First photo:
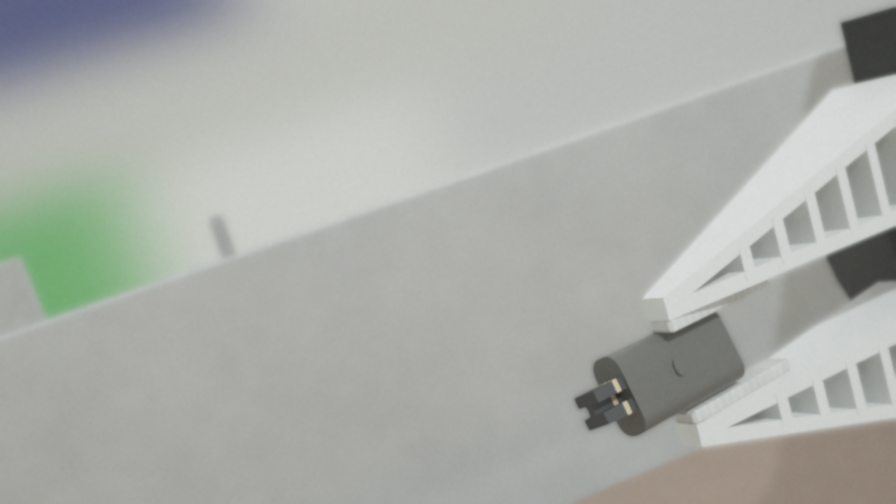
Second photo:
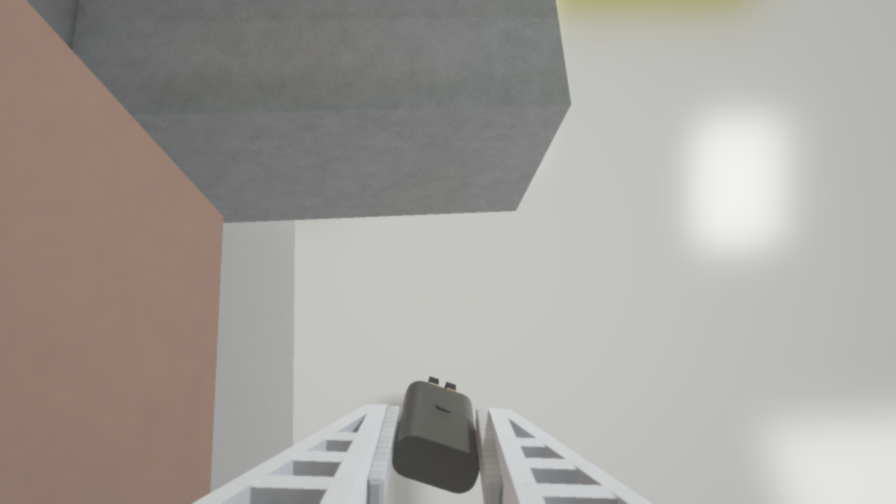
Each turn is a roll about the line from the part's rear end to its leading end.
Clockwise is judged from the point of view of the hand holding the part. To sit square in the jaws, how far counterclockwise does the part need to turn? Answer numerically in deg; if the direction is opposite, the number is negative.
17

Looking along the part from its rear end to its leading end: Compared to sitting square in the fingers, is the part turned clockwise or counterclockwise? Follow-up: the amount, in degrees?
Clockwise, 17 deg

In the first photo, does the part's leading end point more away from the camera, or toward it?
Toward
